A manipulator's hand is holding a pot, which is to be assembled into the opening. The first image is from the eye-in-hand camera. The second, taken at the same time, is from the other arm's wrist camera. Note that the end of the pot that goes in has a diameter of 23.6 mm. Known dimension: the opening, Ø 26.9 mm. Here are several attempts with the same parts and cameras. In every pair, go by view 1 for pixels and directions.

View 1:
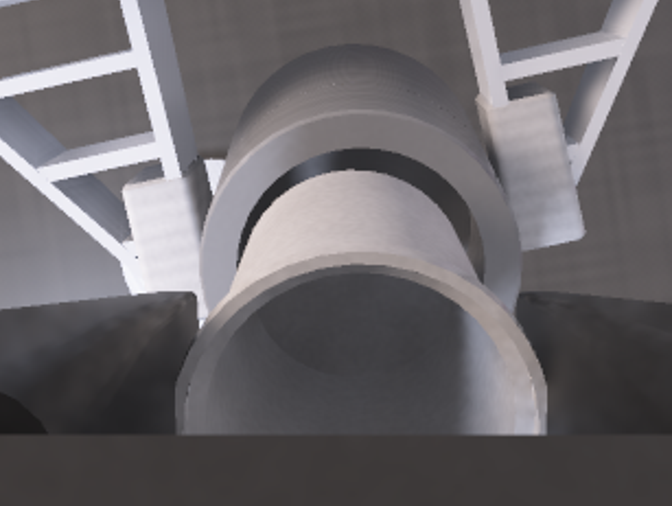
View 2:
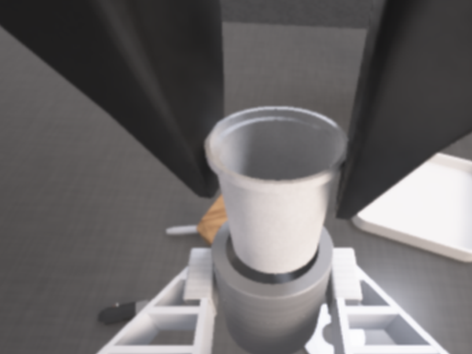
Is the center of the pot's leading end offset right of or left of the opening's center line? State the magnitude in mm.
left, 0.8 mm
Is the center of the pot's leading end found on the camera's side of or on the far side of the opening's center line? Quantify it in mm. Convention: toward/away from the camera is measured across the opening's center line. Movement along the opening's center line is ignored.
camera's side, 0.2 mm

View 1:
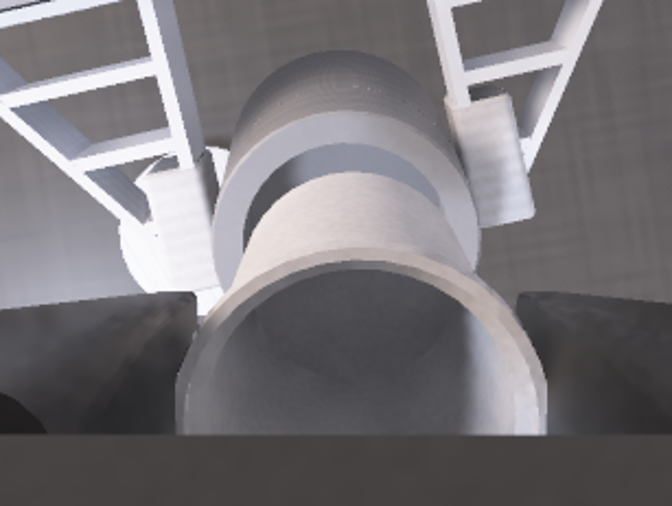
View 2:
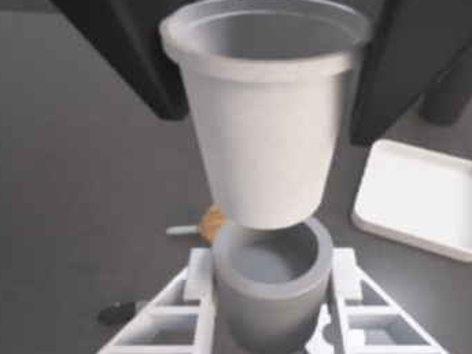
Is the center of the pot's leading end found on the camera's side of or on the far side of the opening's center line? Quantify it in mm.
camera's side, 5.9 mm

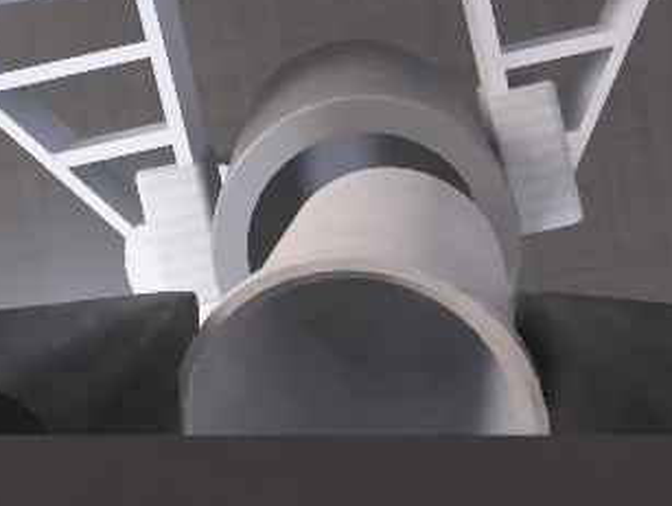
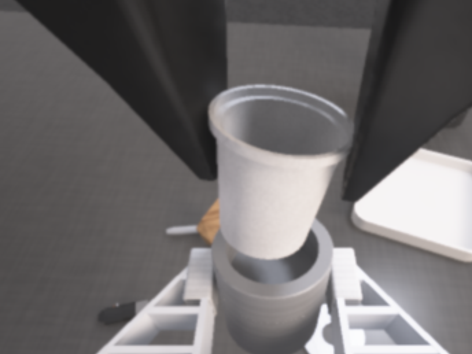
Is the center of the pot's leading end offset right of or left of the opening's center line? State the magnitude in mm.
right, 2.4 mm
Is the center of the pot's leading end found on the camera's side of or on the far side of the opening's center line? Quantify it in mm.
far side, 0.3 mm

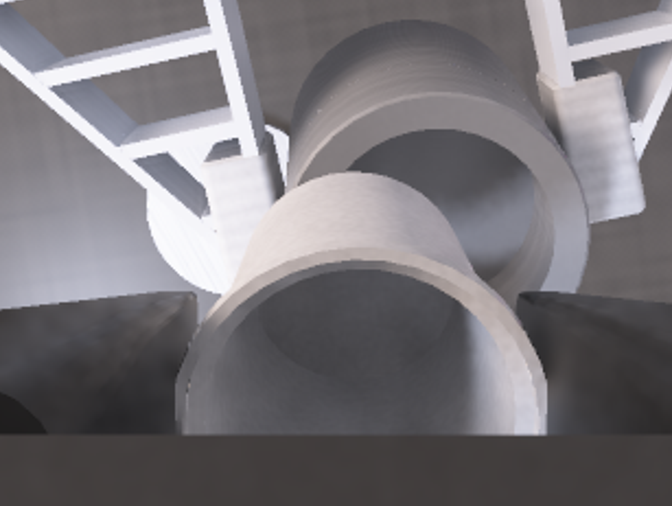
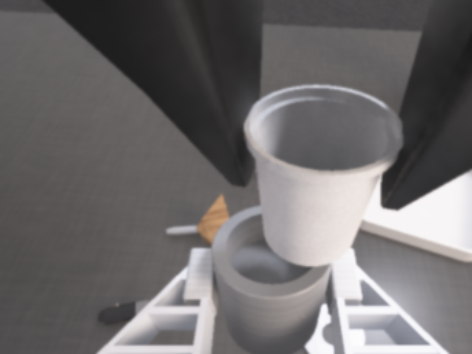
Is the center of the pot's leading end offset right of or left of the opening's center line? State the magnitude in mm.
left, 9.6 mm

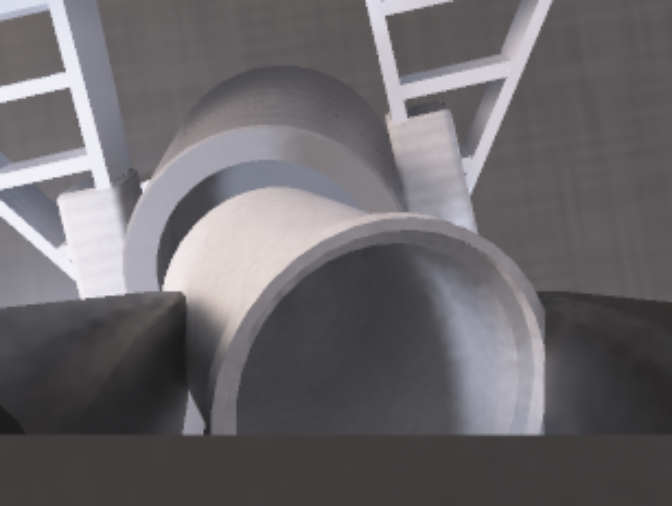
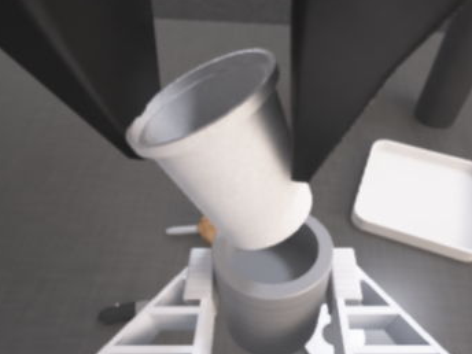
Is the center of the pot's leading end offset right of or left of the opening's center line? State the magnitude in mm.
right, 0.8 mm
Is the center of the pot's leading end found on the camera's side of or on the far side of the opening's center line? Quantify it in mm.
camera's side, 3.0 mm
